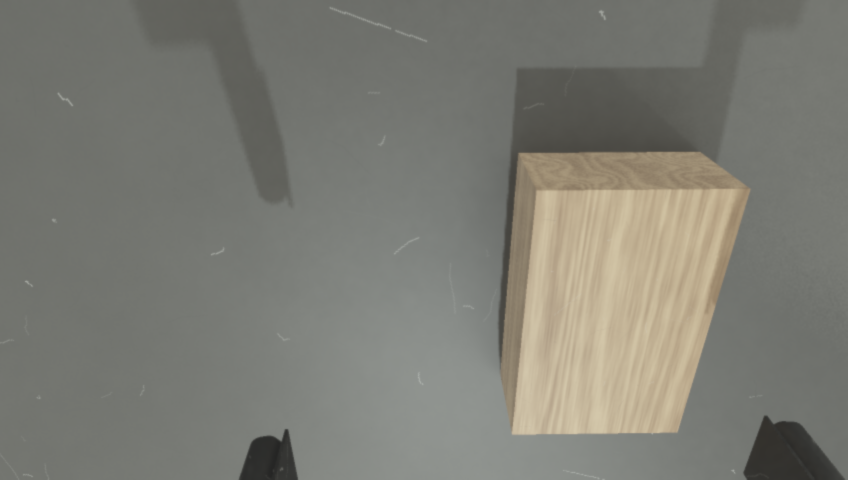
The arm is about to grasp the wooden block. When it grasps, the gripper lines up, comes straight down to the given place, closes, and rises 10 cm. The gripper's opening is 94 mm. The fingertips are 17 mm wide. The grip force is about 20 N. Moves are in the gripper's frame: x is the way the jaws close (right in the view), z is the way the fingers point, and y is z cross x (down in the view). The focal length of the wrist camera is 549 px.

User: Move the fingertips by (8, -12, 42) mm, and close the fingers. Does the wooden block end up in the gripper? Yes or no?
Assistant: Yes

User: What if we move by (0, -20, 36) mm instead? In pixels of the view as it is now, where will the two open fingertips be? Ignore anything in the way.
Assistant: (311, 282) and (695, 271)

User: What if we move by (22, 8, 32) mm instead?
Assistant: (407, 376) and (765, 366)

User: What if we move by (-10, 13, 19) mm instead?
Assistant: (274, 432) and (656, 422)
